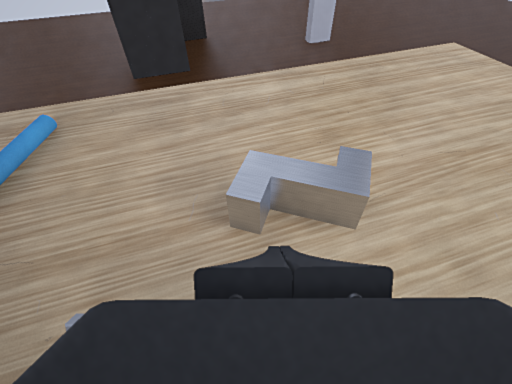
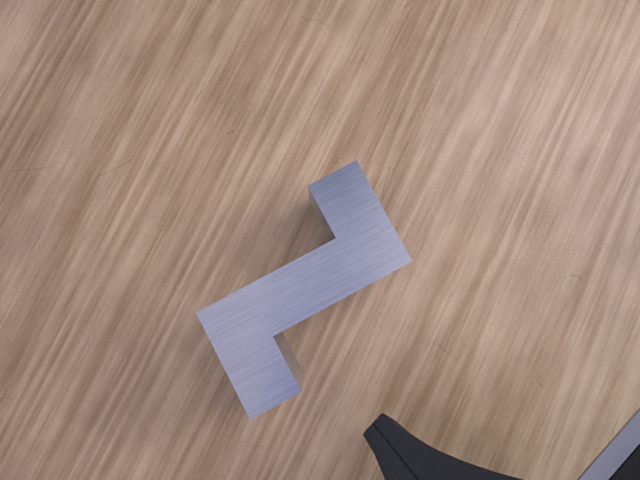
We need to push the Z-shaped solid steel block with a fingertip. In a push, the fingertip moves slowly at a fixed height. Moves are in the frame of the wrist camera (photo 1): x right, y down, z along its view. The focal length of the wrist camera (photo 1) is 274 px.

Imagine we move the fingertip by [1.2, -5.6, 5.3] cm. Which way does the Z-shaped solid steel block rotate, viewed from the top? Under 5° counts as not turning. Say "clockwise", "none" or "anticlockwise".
clockwise

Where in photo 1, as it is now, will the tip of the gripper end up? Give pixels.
[289, 161]

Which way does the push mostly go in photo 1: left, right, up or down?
up

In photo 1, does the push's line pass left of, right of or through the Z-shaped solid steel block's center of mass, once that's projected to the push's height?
Left of it
